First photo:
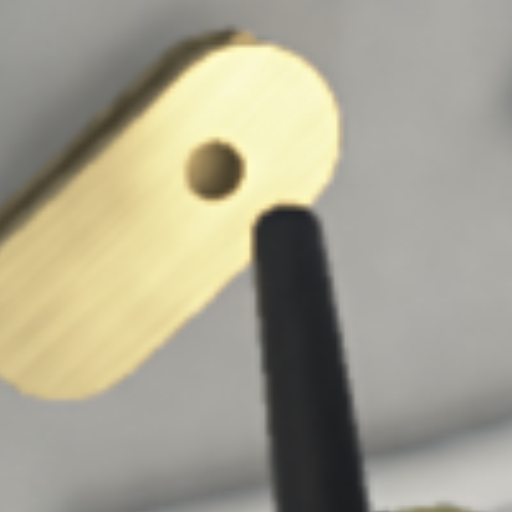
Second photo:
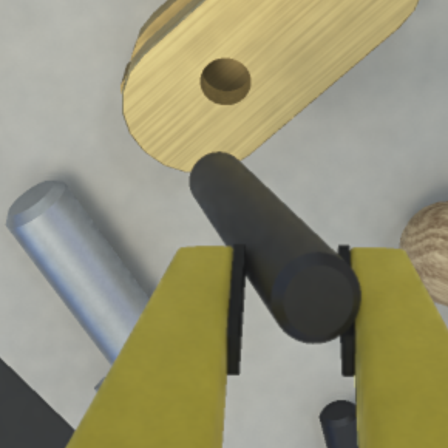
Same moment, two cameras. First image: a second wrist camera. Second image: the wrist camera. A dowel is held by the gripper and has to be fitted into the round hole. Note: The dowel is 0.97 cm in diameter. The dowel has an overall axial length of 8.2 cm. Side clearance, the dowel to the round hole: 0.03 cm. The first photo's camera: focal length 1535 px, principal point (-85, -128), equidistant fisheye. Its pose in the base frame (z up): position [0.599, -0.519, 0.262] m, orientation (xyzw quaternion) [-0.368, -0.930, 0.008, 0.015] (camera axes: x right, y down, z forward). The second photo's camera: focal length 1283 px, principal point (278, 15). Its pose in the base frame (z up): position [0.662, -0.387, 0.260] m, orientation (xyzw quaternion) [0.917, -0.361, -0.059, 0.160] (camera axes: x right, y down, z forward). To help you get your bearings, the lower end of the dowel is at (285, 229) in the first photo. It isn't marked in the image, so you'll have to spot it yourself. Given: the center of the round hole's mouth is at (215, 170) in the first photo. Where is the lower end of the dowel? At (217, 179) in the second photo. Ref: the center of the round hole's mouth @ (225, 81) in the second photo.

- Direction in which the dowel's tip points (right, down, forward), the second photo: [-0.17, -0.03, 0.98]
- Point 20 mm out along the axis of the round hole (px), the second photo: (222, 123)
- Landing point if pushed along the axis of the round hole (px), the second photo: (225, 78)
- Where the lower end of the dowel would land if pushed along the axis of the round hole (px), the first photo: (215, 174)
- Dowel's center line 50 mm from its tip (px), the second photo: (267, 239)
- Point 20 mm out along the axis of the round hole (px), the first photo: (244, 193)
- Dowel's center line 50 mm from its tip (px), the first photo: (316, 465)

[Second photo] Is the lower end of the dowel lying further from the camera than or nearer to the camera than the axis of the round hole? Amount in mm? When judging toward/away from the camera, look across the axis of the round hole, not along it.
Nearer, 0.6 mm
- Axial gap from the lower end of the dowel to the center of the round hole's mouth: 43.8 mm

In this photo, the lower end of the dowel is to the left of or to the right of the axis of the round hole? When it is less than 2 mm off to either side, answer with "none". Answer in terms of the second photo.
none

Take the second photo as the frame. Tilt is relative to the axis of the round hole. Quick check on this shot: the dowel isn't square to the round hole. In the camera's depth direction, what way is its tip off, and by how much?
Away from the camera, 19°

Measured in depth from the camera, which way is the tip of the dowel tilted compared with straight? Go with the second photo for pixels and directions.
Away from the camera

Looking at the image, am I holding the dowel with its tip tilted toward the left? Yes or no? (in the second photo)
Yes

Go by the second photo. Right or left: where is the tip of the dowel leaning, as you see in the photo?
left

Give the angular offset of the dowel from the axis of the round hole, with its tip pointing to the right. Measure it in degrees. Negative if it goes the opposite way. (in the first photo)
+10
